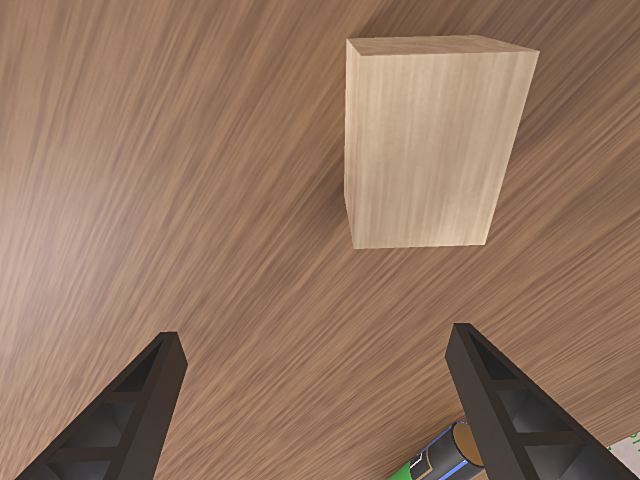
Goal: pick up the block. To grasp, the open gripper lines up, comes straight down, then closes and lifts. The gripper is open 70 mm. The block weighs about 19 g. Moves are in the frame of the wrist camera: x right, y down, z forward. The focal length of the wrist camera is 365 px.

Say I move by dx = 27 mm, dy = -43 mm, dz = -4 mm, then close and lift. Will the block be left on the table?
No

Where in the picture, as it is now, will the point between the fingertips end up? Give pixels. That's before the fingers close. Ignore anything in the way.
(422, 177)

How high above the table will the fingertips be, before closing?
11 mm

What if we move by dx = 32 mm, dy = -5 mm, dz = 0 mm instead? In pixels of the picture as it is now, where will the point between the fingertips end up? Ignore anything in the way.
(438, 323)

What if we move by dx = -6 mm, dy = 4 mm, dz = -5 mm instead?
(292, 366)

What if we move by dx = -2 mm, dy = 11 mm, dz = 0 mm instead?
(308, 386)

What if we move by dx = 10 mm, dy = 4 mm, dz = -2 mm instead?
(355, 360)

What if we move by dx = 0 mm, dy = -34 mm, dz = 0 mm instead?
(316, 215)

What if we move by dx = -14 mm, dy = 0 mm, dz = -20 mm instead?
(250, 372)
